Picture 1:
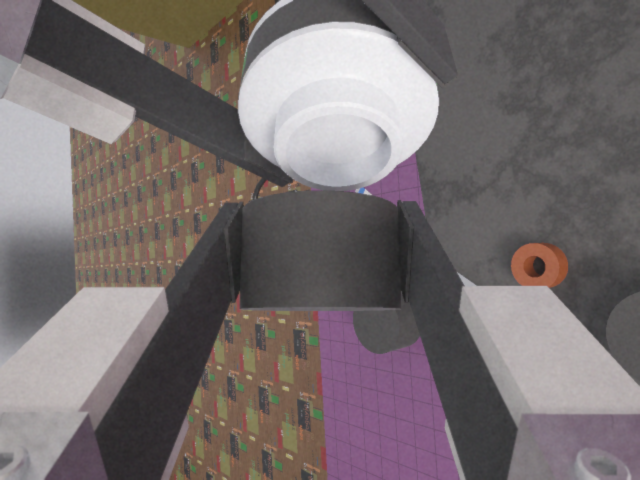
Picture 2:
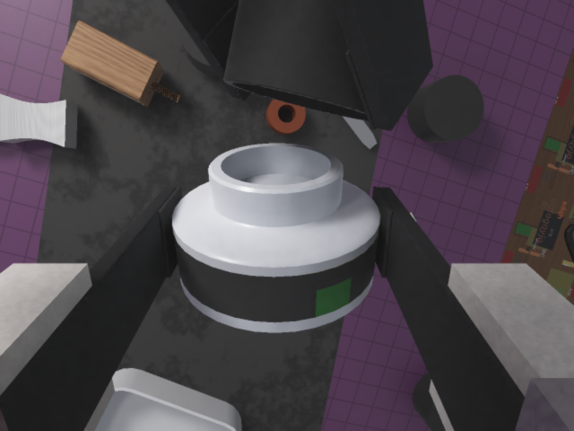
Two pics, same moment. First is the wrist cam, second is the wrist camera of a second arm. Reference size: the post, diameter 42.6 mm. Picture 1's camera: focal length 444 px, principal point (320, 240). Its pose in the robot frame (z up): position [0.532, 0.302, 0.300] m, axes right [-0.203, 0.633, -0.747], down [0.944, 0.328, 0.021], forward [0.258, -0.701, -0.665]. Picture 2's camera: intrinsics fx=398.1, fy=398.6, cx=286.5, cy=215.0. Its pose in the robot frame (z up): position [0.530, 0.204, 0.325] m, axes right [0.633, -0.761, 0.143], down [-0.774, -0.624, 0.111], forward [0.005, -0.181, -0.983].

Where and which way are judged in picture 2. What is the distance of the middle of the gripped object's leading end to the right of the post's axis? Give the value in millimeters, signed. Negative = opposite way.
9

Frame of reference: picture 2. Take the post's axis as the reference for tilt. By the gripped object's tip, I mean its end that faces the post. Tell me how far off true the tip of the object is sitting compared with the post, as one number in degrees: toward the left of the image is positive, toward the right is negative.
14°

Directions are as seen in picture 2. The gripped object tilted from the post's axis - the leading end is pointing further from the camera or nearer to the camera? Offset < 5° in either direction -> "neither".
Nearer

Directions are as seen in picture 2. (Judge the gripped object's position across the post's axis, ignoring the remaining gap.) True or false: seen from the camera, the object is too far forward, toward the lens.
False

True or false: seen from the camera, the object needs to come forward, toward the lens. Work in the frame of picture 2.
True
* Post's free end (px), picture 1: (338, 153)
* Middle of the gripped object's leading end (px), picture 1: (320, 212)
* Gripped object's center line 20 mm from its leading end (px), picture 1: (320, 274)
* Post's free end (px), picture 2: (276, 163)
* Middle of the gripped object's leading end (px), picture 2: (305, 103)
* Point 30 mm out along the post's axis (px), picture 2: (274, 62)
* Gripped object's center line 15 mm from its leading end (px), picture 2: (318, 50)
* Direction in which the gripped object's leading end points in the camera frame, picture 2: [-0.24, 0.95, 0.21]
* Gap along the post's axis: 19 mm
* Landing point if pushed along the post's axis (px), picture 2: (304, 162)
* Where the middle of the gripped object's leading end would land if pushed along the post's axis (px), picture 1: (320, 167)

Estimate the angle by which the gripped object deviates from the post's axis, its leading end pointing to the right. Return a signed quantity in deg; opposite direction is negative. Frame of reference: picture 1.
0
